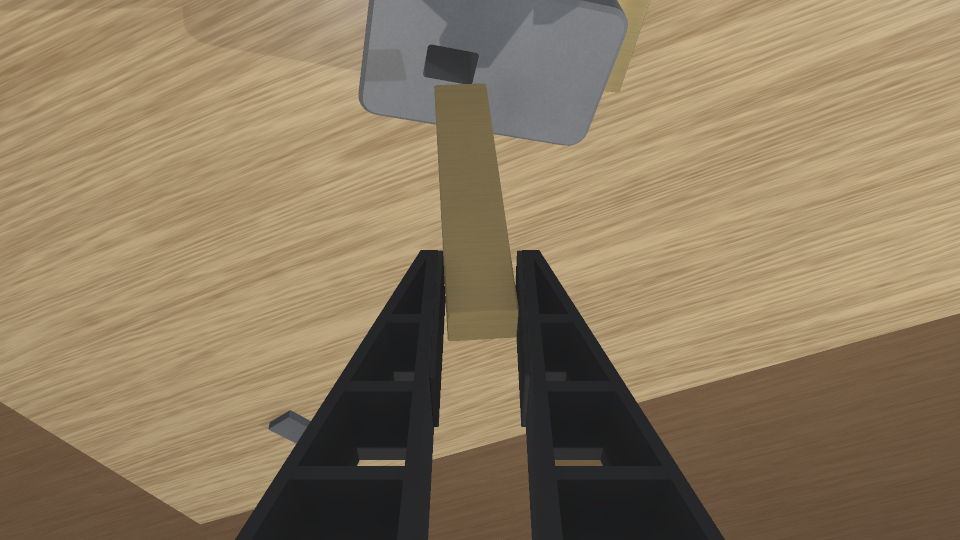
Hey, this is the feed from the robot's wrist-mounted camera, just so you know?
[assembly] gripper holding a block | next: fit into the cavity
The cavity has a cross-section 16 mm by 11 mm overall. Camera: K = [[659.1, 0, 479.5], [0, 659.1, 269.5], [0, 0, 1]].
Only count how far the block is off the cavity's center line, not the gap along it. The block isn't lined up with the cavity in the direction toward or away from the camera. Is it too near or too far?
Too far
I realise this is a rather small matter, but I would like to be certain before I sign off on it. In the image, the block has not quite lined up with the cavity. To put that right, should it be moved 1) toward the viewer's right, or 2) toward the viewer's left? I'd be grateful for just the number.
2
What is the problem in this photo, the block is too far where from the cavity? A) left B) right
B
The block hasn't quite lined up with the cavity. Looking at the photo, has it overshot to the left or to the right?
It has overshot to the right.
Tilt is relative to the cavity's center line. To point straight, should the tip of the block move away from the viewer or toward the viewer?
away
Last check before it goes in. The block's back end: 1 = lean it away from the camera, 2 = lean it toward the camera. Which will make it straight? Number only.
2
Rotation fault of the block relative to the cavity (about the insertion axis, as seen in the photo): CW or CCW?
CCW
